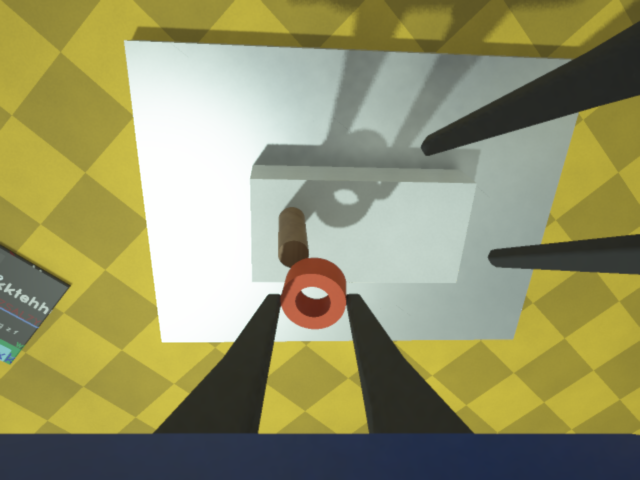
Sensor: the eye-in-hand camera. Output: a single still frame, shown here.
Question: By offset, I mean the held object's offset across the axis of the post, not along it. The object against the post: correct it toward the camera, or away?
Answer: toward the camera

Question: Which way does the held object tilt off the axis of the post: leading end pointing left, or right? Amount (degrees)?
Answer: right, 9°

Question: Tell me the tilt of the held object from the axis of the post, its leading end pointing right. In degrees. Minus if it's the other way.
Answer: 9

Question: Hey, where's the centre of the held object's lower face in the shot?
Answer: (315, 284)

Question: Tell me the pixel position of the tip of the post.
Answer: (293, 254)

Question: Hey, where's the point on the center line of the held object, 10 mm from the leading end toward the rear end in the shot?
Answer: (313, 301)

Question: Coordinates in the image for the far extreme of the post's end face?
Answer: (295, 268)

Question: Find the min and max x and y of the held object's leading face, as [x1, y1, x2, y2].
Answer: [285, 257, 346, 310]

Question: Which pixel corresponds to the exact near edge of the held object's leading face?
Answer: (313, 257)

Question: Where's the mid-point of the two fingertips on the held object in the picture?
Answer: (313, 299)

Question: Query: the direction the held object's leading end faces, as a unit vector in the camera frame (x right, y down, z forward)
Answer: [0.09, -0.42, 0.90]

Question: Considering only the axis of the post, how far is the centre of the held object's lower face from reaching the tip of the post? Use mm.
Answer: 3 mm

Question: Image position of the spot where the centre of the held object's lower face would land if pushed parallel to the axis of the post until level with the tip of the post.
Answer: (315, 279)

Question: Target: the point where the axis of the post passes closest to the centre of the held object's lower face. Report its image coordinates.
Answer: (293, 259)
